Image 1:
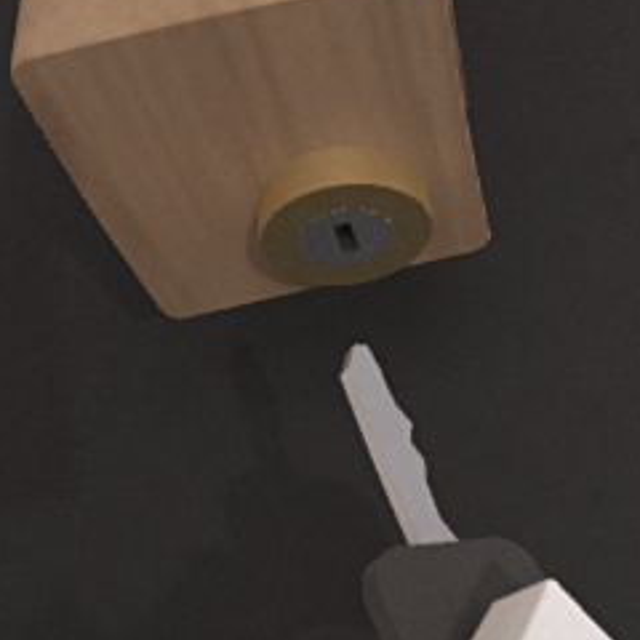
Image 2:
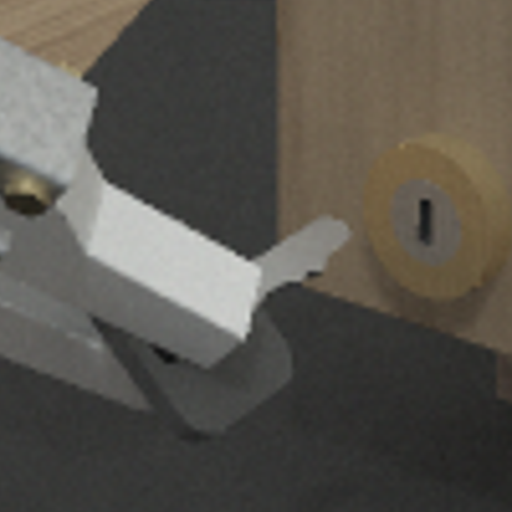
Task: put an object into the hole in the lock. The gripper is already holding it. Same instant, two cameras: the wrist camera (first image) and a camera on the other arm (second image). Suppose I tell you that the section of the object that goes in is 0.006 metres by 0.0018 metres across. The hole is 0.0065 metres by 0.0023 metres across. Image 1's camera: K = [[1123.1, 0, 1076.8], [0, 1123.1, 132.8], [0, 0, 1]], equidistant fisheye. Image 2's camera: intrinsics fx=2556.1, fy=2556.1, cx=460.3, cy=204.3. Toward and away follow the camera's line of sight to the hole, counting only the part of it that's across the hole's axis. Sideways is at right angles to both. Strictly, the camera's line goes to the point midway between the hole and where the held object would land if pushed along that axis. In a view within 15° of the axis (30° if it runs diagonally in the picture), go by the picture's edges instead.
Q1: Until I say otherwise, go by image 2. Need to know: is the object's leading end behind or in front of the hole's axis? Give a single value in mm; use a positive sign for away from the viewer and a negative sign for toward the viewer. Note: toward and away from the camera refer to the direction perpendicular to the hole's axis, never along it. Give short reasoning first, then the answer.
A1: Image 2: tip at (343, 231), hole at (425, 222)
Image 1: tip at (356, 349), hole at (346, 238)
Let g be the gap along the axis, d the offset away from image 2's camera, and s the offset downward in image 2
s ≈ -3.4 mm
In image 2 it looks 10.1 mm out along the axis: 0.68 g + 0.73 d + 0.01 s = 10.1
In image 1 it looks -0.9 mm across the axis (right is positive): -0.75 d + 0.66 s = -0.9
Solving: g = 16.8 mm, d = -1.8 mm
=> -1.8
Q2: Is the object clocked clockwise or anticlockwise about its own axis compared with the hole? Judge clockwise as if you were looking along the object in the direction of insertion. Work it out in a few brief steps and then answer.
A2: Across its tip, its midline runs from (339, 225) to (347, 236)
Matched to the hole, that would run from (343, 224) to (343, 237)
So it's rolled about 41° anticlockwise
=> Anticlockwise
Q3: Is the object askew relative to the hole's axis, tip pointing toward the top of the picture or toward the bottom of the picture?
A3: Up
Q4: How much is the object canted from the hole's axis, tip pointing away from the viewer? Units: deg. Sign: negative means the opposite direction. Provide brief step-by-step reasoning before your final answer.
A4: Tip at (343, 231)
30 mm back along its center line: (217, 314)
If it were straight, that would be at (182, 303)
The difference has a component of 24.3 px toward the viewer
At about 5.58 px/mm, that's 24.3 / 5.58 = 4.4 mm
Its rear end leans asin(4.4 / 30) = 8° that way, so its tip points away from the viewer
=> +8
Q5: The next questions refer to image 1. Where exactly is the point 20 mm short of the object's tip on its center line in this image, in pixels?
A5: (423, 512)
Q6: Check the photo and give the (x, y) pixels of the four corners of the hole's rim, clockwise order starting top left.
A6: (332, 225), (349, 221), (361, 249), (344, 253)
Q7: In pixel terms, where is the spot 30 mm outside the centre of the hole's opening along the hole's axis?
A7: (390, 474)
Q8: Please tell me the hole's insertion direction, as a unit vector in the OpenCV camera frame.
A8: [-0.44, -0.79, 0.43]
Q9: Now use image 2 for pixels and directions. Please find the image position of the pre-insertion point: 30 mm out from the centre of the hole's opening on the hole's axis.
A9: (277, 291)
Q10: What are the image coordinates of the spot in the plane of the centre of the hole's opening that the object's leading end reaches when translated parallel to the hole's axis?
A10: (423, 194)
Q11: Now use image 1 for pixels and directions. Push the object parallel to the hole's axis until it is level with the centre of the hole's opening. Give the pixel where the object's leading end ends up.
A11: (337, 221)
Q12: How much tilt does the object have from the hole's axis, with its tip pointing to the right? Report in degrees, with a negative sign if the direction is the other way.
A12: -10
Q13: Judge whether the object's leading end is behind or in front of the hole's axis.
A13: In front
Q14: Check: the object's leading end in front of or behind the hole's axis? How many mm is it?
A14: In front, 3.8 mm
